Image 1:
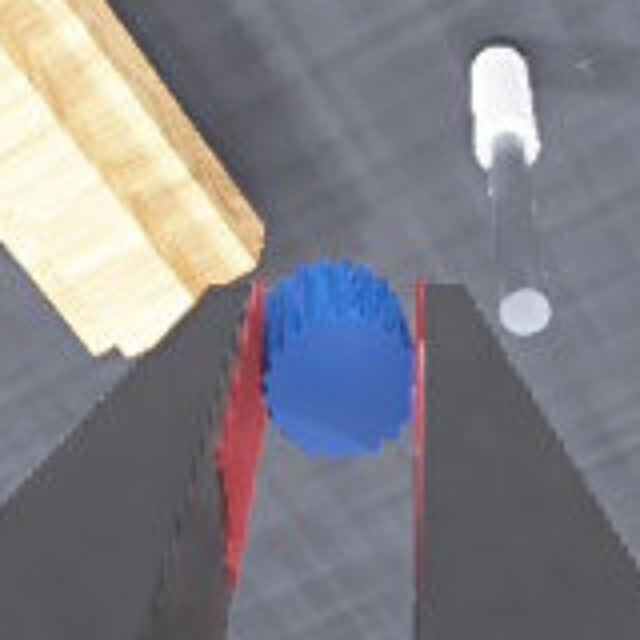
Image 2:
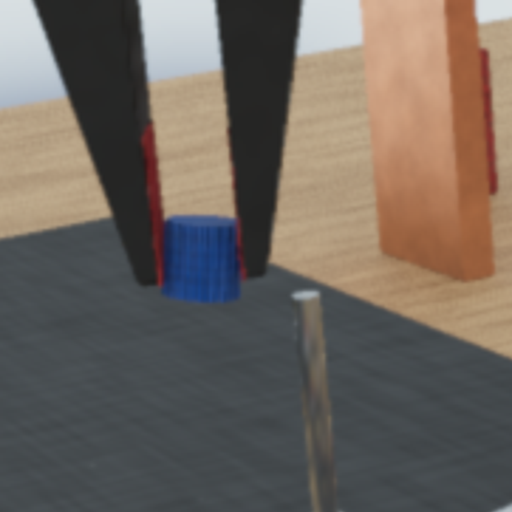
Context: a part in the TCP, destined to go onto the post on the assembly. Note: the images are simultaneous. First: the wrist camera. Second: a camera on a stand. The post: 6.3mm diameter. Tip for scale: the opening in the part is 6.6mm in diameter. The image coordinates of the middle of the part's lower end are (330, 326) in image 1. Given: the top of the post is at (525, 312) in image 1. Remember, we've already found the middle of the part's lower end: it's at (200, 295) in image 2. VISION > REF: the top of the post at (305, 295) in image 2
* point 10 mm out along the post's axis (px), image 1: (529, 351)
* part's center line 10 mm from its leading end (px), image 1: (337, 360)
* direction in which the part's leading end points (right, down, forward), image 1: [-0.15, -0.41, 0.90]
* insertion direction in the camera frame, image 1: [0.00, -0.50, 0.87]
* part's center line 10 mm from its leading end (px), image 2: (203, 253)
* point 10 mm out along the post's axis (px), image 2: (301, 253)
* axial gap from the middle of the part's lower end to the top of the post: 2 mm
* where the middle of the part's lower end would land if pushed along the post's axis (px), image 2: (201, 304)
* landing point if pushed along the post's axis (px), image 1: (331, 318)
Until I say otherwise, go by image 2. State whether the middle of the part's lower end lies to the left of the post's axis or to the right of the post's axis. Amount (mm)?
left, 24 mm
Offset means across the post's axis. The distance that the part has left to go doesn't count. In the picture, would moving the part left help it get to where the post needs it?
No
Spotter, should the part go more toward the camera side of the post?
Yes
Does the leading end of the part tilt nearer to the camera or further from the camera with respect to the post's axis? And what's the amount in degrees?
nearer, 4.2°
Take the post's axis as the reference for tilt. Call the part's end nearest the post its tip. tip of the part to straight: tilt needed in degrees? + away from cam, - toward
+4.2°
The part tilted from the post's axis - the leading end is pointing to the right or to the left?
left
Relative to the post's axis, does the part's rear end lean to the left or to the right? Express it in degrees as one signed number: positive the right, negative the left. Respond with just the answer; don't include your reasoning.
8.7
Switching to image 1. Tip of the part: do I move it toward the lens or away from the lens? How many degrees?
Toward the lens, 5.0°
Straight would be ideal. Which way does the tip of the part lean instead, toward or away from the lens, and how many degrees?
Away from the lens, 5.0°
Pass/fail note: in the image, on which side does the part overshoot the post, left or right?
Left
